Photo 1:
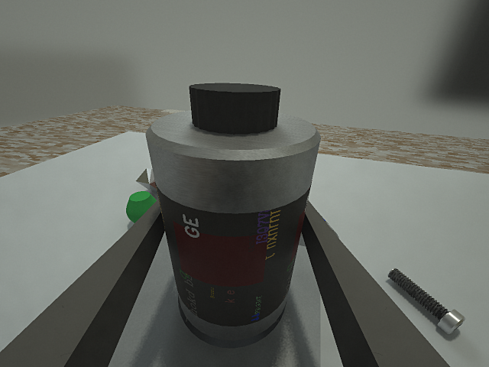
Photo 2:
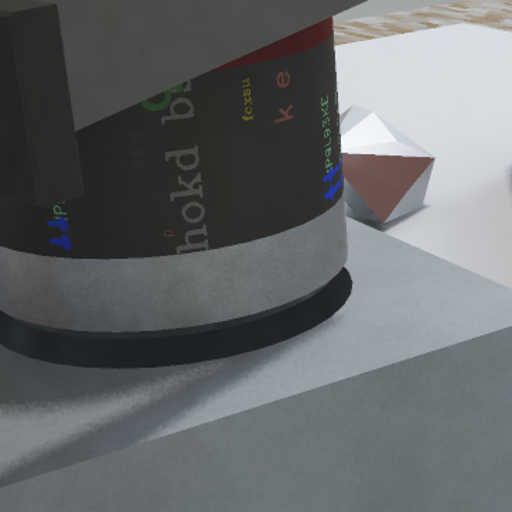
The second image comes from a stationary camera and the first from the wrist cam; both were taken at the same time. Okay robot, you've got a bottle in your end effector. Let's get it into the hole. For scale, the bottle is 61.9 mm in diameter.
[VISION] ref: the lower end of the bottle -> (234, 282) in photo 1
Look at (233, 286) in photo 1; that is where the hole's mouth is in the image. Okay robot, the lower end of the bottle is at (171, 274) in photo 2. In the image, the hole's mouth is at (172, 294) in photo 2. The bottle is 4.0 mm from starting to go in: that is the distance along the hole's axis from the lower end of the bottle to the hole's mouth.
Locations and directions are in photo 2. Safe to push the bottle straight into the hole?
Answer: Yes. It's lined up and straight, so guide it straight in.
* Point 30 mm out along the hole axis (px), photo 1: (233, 250)
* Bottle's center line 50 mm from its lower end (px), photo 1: (234, 213)
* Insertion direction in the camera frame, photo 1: [-0.04, 0.87, 0.49]
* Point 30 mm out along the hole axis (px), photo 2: (153, 127)
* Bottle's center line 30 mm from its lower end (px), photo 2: (151, 104)
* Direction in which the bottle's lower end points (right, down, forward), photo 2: [0.04, 0.93, 0.38]
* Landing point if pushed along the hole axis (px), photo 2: (174, 295)
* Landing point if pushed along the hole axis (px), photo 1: (234, 286)
